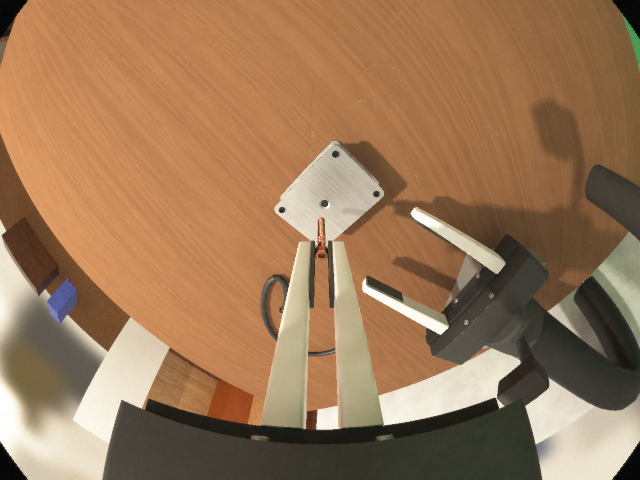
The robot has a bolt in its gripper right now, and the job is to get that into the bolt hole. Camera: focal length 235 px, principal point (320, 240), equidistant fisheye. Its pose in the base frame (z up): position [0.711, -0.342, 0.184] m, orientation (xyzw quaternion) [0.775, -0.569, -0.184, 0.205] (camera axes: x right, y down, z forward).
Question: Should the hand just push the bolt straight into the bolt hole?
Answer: Not yet. Tilt the bolt's tail end 3° to the left and 5° toward the viewer, pivoting on its leading end. Move the bolt 1.3 mm to the right and 4.6 mm toward the viewer. Then guide it straight in.

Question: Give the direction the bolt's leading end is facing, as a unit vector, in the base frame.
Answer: [0.08, 0.07, -0.99]

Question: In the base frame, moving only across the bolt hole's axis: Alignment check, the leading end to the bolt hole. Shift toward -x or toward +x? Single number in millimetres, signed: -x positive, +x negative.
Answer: -4.8

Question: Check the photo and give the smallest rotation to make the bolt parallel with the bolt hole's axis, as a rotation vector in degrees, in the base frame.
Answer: [-4, 5, 0]

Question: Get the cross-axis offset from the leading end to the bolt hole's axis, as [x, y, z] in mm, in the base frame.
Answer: [4.8, -0.3, 0.0]
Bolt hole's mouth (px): (324, 204)
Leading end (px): (321, 220)
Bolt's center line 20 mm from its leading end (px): (321, 237)
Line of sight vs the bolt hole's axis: 23°
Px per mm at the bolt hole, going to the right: 1.4
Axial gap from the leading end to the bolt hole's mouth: 17.0 mm
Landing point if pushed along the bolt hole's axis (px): (322, 209)
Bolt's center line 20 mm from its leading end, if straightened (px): (319, 235)
